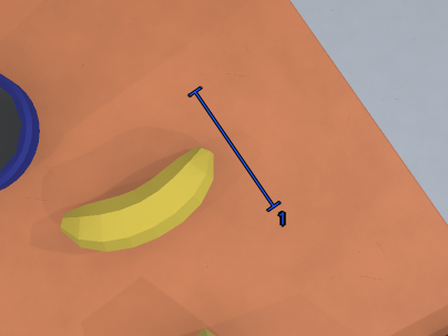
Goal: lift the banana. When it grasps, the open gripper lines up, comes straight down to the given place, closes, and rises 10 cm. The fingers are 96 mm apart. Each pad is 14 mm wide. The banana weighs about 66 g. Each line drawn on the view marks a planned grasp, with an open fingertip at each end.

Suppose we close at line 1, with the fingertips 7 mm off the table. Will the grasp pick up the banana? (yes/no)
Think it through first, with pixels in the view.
Open fingertips: [195, 91] and [273, 206]
Way in: clear.
Between the pads: nothing. They close 8 mm to the side of it.
Answer: no
